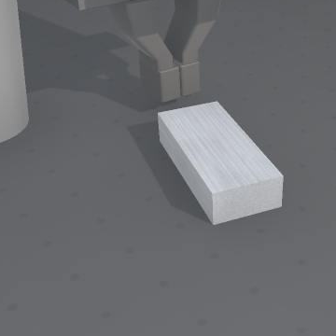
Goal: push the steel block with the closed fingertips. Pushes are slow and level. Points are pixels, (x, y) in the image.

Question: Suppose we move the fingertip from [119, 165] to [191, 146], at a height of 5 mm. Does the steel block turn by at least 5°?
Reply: Yes
